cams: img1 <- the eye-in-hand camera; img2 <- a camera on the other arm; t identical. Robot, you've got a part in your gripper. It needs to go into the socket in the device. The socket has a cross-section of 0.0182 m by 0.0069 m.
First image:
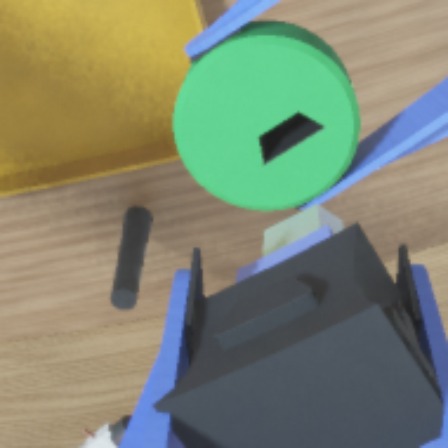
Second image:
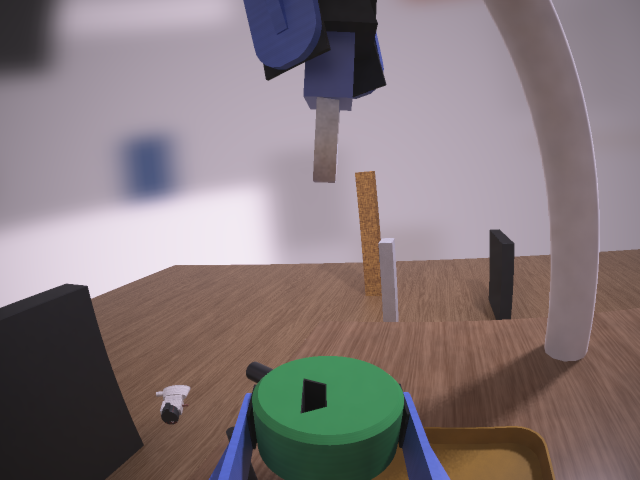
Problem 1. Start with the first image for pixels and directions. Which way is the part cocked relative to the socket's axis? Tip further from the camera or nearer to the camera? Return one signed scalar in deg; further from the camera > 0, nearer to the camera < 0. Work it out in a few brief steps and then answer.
If it were straight, the part would be seen about 26° from end-on
It's seen about 23° from end-on
Its rear end leans 26 - 23 = 3° nearer to the camera, so its tip points further from the camera
So: 3
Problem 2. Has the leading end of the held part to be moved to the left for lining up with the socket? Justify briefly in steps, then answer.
Tip at (297, 227), socket at (286, 135)
Gap along the axis ≈ 63.4 mm
Pushed straight in, it lands at (291, 118)
Its miss has a component of 5.3 px to the right
Scale that way ≈ 3.93 px/mm
Offset = 5.3 / 3.93 = 1.3 mm
So: yes
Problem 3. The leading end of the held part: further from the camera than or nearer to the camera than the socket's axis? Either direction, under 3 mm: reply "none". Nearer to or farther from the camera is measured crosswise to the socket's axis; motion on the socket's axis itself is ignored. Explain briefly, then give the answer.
The first image: tip at (297, 227), socket at (286, 135)
The second image: tip at (325, 181), socket at (314, 394)
Let g be the gap along the axis, d the offset away from the first image's camera, and s the offset to the right in the first image
s ≈ 1.3 mm
In the first image it looks 16.9 mm out along the axis: 0.33 g + 0.94 d - 0.01 s = 16.9
In the second image it looks 49.5 mm out along the axis: 0.81 g + 0.31 d - 0.49 s = 49.5
Solving: g = 63.5 mm, d = -4.3 mm
So: nearer
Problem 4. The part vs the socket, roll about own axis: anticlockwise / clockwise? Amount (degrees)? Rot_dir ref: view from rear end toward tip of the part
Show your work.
Across its tip, its midline runs from (263, 244) to (331, 209)
Matched to the socket, that would run from (265, 246) to (330, 207)
So it's rolled about 4° clockwise
So: clockwise, 4 degrees
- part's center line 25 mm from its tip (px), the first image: (300, 290)
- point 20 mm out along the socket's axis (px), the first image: (287, 163)
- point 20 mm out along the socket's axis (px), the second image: (313, 338)
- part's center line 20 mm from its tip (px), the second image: (329, 102)
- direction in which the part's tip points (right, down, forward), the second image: [-0.05, 0.98, 0.19]
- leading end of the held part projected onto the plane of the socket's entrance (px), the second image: (324, 401)
